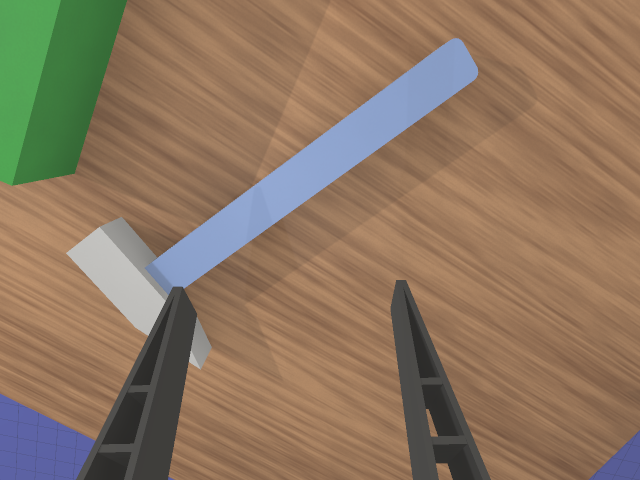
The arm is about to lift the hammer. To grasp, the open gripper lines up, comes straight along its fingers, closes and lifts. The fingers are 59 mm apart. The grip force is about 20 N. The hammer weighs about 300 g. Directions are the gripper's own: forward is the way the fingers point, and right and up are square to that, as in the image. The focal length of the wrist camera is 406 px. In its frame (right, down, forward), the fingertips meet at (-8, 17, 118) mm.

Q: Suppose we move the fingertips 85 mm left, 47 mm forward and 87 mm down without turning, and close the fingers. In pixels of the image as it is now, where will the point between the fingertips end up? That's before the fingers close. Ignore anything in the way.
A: (148, 310)

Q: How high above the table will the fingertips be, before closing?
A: 11 mm

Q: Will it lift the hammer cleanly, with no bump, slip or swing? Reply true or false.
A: true
